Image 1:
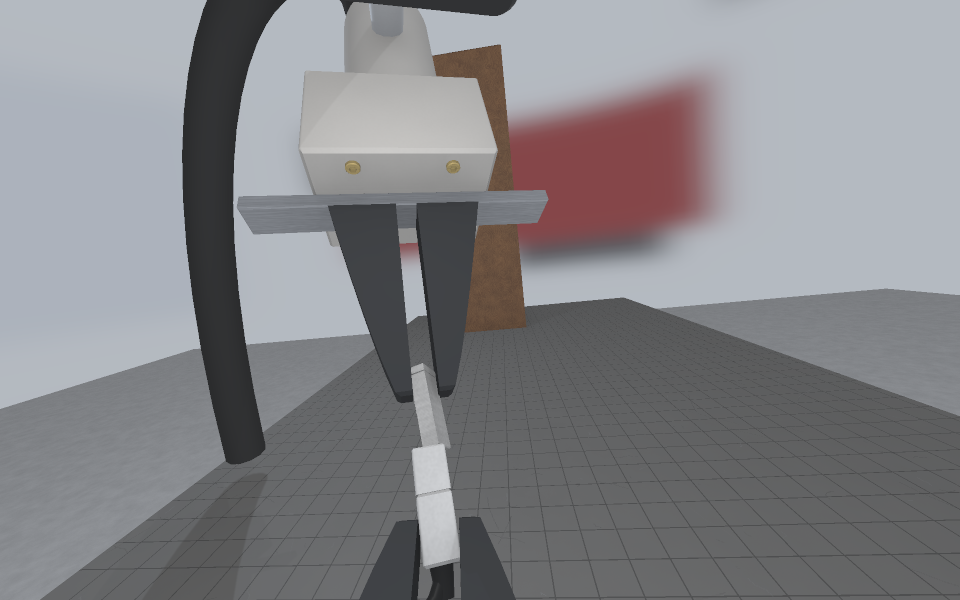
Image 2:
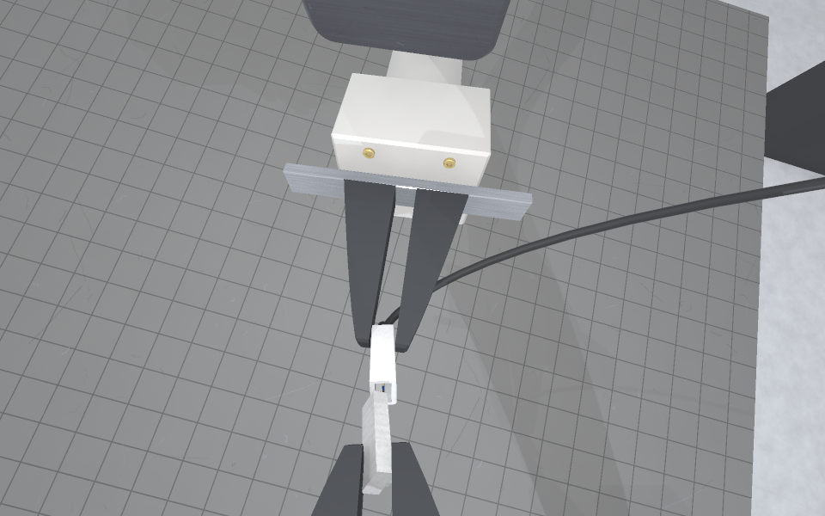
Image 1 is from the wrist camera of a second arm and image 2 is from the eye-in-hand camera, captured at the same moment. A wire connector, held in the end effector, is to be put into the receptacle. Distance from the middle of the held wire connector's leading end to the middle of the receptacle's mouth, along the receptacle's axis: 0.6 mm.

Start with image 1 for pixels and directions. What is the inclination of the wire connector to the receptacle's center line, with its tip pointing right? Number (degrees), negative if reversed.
+3

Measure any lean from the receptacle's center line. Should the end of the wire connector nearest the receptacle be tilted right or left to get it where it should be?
left

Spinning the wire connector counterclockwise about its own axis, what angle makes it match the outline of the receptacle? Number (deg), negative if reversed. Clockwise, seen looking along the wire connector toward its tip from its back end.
+25

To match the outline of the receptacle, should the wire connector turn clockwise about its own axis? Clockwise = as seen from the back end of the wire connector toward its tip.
no

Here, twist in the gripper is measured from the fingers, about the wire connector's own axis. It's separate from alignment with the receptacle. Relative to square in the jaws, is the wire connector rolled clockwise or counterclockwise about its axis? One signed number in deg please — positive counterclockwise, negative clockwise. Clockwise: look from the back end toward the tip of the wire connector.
-25

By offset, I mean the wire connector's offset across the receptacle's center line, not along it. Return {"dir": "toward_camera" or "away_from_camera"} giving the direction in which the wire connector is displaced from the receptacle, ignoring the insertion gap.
{"dir": "away_from_camera"}

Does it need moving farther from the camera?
No.
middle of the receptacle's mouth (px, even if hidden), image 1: x=427, y=451
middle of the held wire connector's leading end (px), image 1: x=437, y=449
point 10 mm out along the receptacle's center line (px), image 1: x=422, y=413
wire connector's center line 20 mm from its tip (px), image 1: x=424, y=379
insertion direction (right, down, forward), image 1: [0.20, 0.80, -0.57]
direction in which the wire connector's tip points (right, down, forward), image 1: [0.25, 0.80, -0.54]
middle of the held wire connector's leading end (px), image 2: x=374, y=399
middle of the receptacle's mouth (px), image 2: x=383, y=393
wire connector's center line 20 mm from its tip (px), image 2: x=377, y=470
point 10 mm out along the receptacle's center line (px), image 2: x=383, y=425
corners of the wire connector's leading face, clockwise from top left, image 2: x=373, y=389, x=386, y=392, x=375, y=409, x=362, y=407
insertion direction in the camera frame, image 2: [-0.06, -0.51, 0.86]
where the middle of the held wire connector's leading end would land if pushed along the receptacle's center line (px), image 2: x=374, y=397
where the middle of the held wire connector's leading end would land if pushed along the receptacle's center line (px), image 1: x=437, y=451

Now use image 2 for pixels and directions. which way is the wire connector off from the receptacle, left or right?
left

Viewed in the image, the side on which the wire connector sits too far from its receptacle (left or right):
Left

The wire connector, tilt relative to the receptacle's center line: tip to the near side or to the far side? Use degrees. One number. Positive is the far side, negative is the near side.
+1
